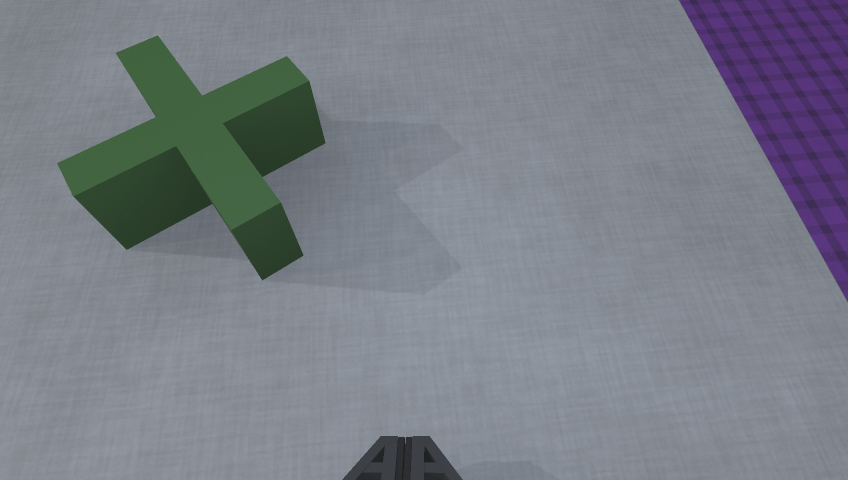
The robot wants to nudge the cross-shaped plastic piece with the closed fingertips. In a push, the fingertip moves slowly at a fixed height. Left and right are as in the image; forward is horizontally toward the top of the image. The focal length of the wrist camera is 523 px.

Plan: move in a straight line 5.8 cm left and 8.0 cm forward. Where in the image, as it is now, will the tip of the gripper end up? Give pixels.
(231, 184)

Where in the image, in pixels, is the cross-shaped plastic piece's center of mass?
(207, 152)

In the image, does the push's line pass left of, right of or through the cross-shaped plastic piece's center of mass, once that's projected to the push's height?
Through it

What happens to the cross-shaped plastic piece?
It slides along with almost no turn.

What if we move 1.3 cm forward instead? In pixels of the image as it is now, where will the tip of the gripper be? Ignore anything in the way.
(406, 392)
